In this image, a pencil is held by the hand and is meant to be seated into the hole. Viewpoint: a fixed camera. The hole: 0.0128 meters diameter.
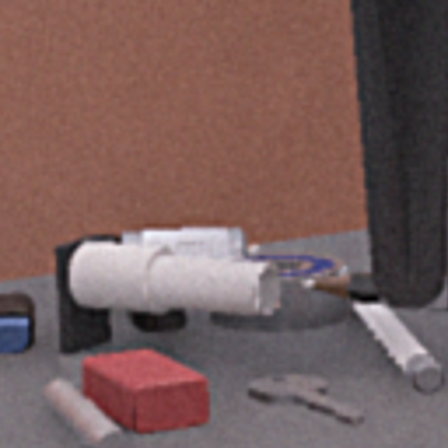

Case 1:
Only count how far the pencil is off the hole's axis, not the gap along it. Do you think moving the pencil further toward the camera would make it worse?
No

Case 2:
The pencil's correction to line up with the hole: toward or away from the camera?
Toward
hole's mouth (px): (269, 289)
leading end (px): (301, 283)
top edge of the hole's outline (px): (271, 268)
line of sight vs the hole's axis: 59°
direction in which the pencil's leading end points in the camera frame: [-0.88, -0.06, 0.46]
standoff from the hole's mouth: 4.6 mm
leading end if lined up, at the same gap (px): (282, 291)
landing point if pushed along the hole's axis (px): (288, 282)
